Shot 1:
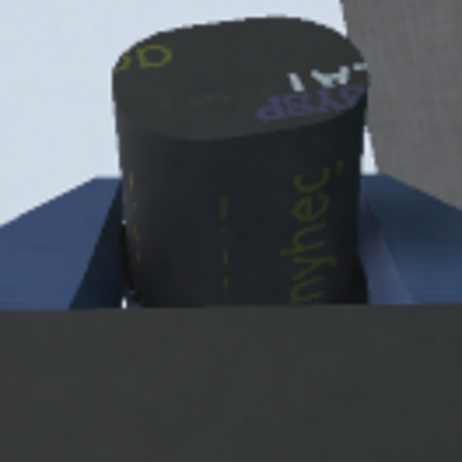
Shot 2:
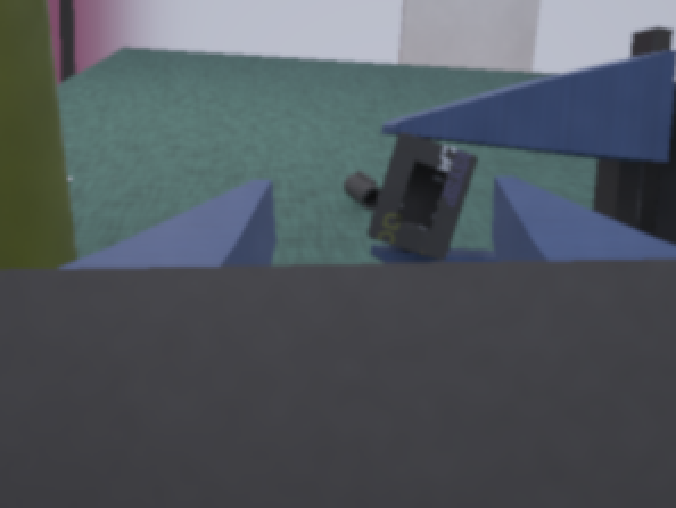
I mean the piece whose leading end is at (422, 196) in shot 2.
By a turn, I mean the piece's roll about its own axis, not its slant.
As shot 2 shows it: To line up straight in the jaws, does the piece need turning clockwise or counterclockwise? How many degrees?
counterclockwise, 12°
